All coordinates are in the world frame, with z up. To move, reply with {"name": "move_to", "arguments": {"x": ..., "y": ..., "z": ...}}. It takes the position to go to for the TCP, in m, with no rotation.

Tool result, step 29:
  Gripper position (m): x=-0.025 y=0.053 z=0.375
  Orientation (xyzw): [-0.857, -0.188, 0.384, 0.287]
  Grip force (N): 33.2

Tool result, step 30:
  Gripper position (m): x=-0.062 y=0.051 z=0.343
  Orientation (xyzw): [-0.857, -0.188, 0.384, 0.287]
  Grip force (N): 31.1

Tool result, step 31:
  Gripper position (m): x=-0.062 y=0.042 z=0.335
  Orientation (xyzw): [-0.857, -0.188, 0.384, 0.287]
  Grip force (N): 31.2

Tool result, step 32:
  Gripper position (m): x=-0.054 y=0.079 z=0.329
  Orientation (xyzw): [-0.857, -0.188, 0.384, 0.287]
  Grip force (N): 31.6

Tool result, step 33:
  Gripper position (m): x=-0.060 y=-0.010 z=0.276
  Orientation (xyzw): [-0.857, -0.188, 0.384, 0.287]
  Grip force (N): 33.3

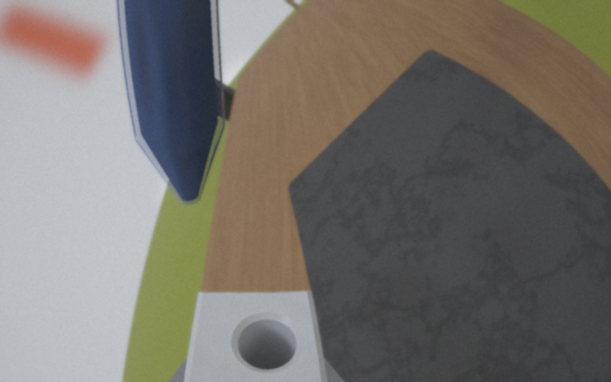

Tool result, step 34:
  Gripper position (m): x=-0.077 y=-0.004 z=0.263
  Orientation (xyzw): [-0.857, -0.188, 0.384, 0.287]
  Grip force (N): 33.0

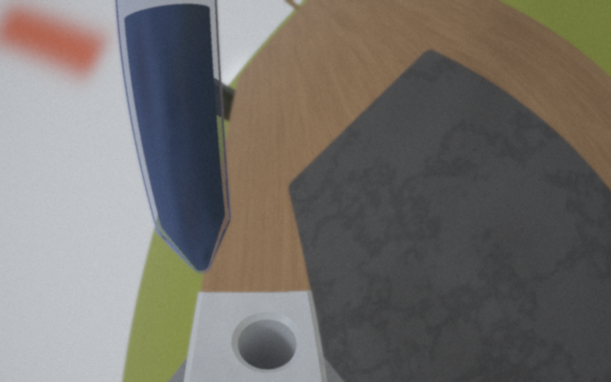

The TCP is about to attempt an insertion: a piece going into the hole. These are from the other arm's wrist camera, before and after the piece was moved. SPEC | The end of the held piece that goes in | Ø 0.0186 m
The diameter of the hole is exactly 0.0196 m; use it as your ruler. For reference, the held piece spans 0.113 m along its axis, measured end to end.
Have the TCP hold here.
{"name": "move_to", "arguments": {"x": -0.077, "y": -0.004, "z": 0.263}}
